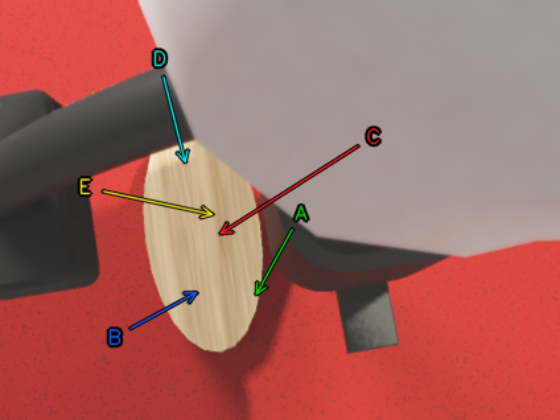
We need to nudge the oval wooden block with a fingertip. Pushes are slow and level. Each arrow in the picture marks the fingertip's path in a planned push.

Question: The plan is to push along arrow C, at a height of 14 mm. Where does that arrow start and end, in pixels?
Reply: From (358, 146) to (221, 233)

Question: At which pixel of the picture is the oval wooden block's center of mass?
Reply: (204, 239)

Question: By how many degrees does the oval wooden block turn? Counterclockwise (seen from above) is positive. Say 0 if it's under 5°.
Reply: 0
